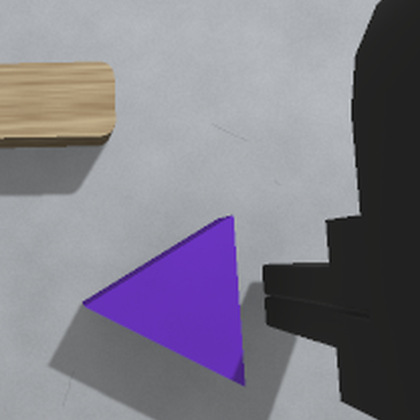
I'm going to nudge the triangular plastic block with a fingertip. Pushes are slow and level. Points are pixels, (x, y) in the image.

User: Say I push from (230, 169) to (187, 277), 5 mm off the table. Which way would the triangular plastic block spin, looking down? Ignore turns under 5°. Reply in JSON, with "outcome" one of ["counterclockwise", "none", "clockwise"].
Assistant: {"outcome": "clockwise"}
